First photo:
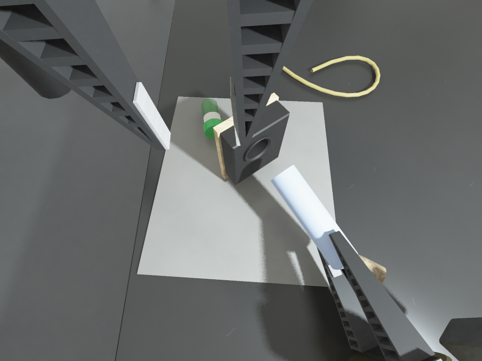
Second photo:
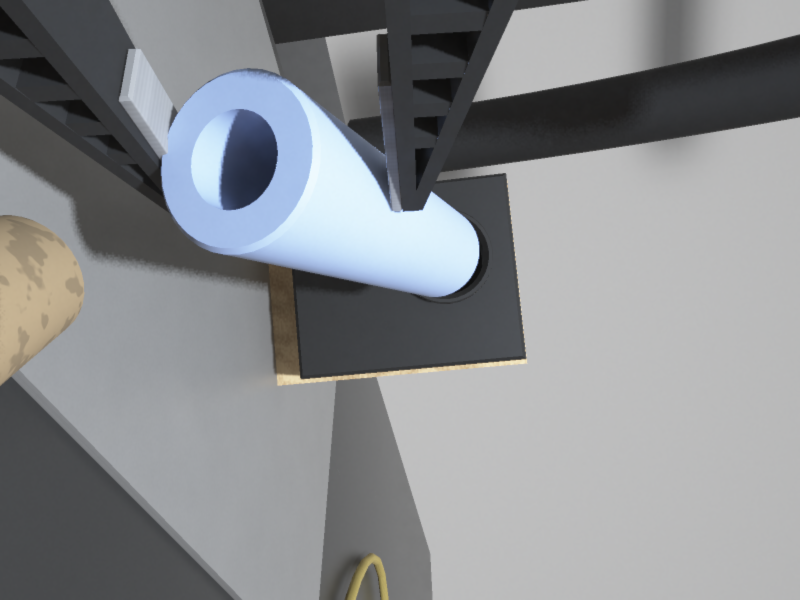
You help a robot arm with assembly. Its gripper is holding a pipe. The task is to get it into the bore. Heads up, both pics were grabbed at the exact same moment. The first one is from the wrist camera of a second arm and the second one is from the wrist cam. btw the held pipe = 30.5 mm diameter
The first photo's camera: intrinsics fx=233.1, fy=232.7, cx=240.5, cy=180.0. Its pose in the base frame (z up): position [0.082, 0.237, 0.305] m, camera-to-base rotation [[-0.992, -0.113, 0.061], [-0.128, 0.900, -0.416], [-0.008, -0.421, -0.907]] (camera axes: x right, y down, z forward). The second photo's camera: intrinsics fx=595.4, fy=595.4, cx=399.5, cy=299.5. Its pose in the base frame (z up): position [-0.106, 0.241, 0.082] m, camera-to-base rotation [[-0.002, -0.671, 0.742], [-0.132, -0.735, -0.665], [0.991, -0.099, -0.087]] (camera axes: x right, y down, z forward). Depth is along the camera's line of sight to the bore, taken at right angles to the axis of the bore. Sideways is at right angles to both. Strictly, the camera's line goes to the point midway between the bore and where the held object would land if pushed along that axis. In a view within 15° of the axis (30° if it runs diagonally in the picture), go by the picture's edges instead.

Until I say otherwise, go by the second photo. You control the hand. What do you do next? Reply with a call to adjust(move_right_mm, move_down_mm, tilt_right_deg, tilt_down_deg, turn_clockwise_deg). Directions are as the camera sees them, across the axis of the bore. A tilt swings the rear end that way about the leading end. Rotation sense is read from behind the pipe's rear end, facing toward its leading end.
adjust(2.7, -4.2, 15, -1, 0)
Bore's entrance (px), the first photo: x=258, y=150
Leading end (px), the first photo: x=282, y=172
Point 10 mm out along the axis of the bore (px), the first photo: x=264, y=156
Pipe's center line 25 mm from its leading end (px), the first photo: x=295, y=191
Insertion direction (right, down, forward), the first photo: [-0.59, -0.73, 0.34]
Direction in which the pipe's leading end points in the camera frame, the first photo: [-0.56, -0.82, 0.11]
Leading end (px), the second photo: x=434, y=252
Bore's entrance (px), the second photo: x=444, y=255
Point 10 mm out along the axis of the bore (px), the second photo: x=444, y=251
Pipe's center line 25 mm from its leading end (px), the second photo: x=410, y=240
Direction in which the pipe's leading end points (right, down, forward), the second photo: [0.34, 0.06, 0.94]
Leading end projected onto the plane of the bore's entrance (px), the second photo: x=438, y=266
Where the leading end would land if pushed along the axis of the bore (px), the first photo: x=261, y=149
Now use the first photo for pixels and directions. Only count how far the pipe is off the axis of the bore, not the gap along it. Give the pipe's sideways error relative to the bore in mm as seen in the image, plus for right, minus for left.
+2.3 mm
